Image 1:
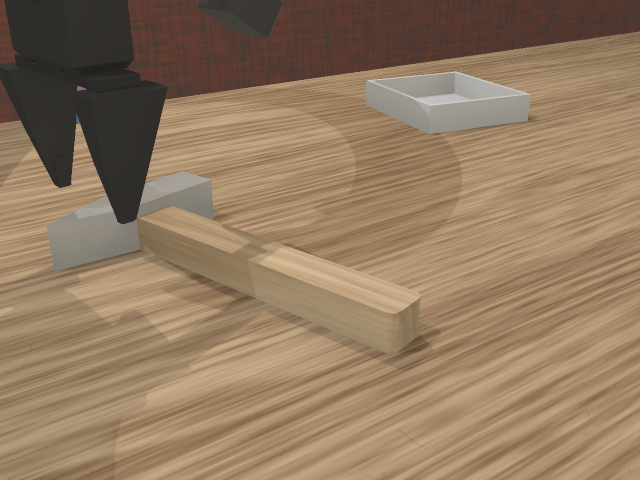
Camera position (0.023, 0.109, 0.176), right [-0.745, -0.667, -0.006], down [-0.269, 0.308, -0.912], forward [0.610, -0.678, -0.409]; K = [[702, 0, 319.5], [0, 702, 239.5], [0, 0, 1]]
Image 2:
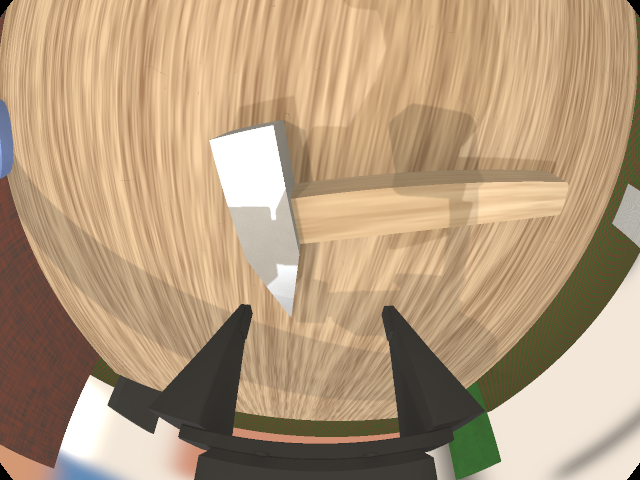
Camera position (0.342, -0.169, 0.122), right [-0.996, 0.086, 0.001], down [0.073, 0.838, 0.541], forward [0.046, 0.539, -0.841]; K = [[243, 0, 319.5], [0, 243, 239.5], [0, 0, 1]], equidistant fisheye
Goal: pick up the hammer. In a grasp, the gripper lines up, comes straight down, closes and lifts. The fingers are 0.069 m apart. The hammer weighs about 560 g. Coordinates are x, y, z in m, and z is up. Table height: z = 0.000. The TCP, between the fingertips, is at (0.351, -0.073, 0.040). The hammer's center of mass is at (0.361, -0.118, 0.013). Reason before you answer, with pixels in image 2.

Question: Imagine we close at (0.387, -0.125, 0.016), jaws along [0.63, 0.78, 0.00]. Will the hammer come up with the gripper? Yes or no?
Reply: Open fingertips: (214, 250) and (269, 144)
Their height above the table: 0.016 m
Way in: a finger hits the hammer at (259, 142).
Answer: No
